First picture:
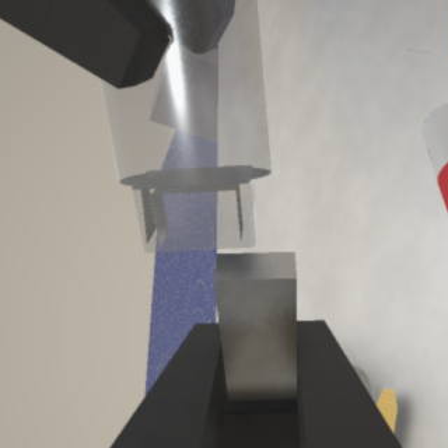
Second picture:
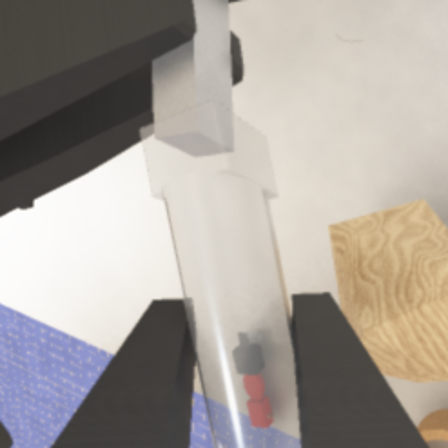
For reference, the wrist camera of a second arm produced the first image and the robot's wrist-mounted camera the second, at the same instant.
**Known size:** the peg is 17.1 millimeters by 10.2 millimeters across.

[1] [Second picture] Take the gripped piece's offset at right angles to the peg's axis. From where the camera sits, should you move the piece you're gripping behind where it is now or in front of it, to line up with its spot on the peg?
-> Behind
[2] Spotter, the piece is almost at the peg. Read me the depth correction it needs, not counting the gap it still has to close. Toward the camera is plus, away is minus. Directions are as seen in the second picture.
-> -14.7 mm
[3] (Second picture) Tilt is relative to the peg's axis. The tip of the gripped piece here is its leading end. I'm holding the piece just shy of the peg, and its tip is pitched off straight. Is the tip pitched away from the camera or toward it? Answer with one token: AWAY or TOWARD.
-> AWAY
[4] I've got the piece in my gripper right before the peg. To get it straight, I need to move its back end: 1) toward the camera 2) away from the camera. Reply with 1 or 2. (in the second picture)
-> 2
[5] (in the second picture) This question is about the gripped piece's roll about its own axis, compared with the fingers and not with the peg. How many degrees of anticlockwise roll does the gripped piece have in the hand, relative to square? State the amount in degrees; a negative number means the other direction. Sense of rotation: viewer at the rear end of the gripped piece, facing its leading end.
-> 24
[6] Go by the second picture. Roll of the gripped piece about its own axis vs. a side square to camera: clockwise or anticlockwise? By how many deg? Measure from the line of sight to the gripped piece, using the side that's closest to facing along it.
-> 25° anticlockwise
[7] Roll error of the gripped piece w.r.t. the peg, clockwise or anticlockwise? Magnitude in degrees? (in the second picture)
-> 0°
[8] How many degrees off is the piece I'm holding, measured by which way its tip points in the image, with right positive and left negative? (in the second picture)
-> -8°
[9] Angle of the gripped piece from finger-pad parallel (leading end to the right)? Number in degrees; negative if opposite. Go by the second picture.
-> -9
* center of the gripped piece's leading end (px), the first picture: [203, 237]
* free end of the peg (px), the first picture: [255, 265]
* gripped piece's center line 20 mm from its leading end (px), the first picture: [190, 142]
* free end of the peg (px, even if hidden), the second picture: [196, 145]
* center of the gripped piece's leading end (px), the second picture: [206, 133]
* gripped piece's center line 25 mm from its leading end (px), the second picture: [230, 253]
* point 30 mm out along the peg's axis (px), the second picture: [200, 280]
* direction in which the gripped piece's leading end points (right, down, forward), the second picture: [-0.20, -0.97, 0.14]
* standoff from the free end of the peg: 1.9 mm
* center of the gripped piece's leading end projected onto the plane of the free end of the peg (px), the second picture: [206, 123]
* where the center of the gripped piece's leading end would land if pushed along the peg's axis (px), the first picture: [204, 244]
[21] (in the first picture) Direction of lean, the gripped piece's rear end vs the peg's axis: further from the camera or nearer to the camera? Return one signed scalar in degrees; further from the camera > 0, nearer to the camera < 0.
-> 11
